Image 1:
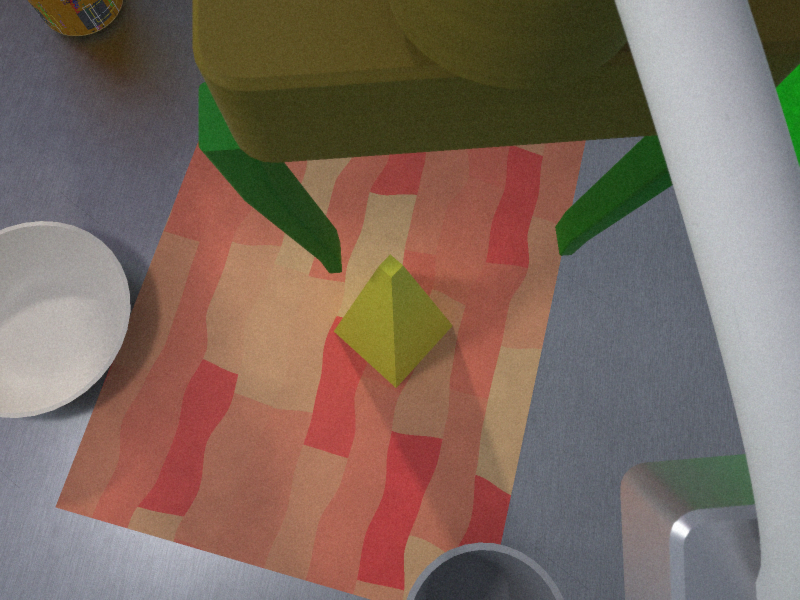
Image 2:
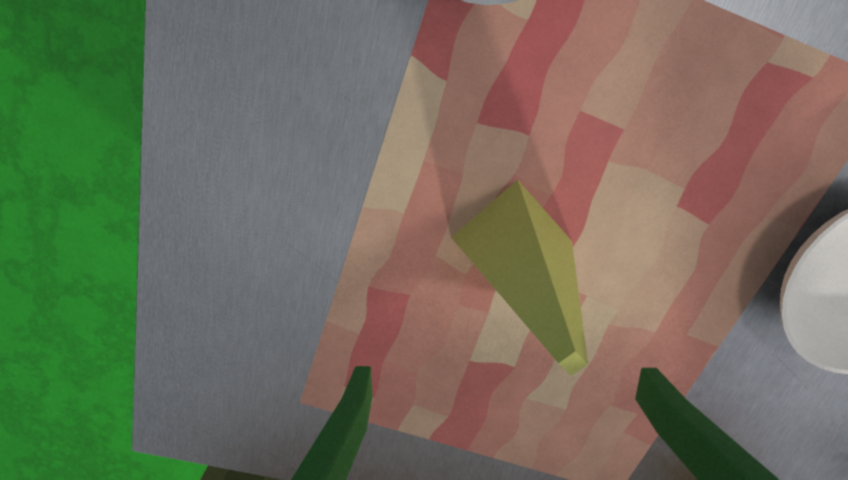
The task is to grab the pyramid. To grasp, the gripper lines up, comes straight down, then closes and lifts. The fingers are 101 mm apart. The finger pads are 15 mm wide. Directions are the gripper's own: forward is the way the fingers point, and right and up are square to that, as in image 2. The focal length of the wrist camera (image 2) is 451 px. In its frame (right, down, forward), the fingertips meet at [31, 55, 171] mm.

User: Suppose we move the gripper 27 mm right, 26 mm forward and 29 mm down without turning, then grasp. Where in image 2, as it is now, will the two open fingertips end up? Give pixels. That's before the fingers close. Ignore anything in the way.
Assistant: [439, 397] and [661, 398]

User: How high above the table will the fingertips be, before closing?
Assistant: 121 mm

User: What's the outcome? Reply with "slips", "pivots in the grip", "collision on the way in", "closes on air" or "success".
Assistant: closes on air
